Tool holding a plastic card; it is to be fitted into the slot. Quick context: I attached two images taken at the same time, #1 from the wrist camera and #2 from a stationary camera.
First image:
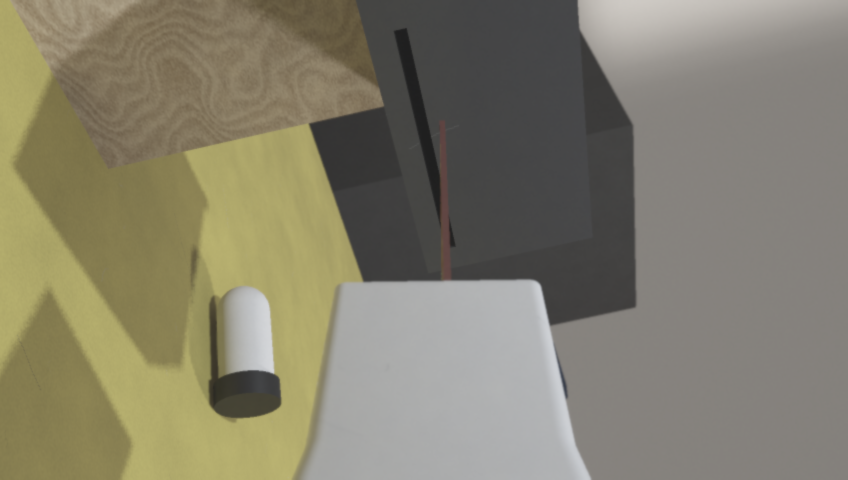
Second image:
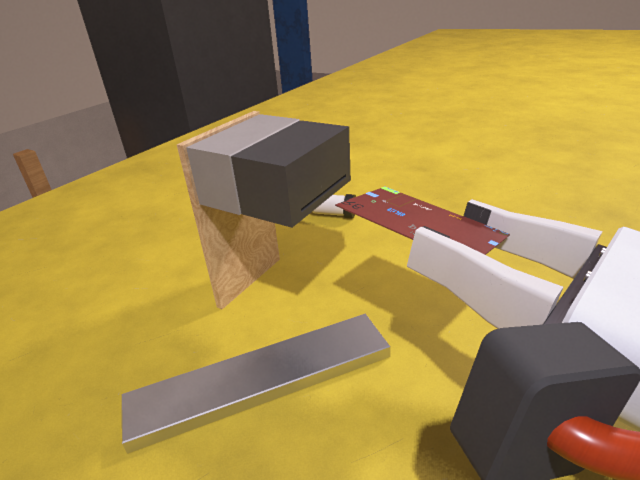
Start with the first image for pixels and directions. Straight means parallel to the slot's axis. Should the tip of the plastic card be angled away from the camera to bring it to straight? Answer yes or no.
no

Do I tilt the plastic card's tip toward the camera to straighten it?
Yes.

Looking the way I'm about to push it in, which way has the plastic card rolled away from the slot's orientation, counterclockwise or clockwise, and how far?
Clockwise, 10.1°.

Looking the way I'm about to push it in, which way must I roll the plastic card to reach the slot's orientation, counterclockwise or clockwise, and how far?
Counterclockwise, 10.1°.

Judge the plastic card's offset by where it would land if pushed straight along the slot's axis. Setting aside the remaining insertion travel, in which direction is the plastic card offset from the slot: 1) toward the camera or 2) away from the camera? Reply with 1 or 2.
2

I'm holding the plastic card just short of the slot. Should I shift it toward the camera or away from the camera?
I should shift it toward the camera.

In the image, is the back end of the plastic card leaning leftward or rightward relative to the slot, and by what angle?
Leftward, 5.4°

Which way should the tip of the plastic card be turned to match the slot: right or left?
Left

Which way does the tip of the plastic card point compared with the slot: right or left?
Right
